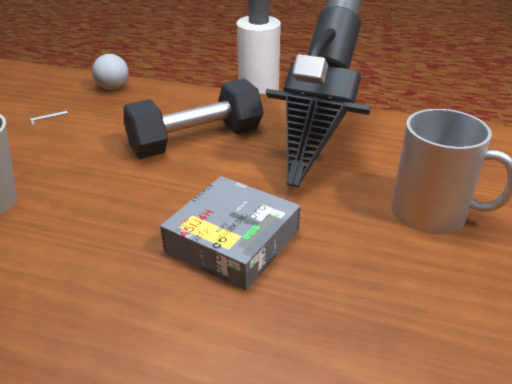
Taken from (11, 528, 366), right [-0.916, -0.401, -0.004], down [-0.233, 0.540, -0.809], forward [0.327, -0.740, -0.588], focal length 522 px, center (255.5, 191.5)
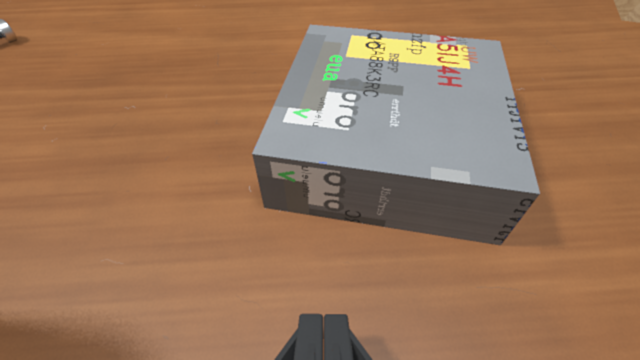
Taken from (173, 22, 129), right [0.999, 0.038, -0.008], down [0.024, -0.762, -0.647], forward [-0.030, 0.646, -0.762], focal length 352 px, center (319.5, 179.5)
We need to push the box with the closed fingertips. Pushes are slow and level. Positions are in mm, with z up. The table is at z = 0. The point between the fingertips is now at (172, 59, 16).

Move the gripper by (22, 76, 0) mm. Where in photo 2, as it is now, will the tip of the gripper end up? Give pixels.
(378, 154)

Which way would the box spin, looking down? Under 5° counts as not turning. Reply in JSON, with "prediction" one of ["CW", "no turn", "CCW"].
{"prediction": "no turn"}

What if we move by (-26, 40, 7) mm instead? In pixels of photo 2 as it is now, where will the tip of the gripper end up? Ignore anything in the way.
(256, 207)

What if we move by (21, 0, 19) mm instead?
(401, 305)
